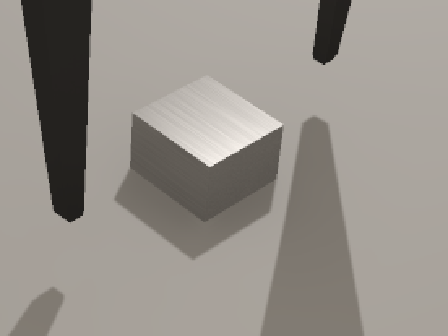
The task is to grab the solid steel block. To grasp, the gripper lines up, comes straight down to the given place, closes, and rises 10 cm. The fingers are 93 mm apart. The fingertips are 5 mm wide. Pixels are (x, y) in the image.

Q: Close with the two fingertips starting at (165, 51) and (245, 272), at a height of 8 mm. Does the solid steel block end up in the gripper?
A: Yes
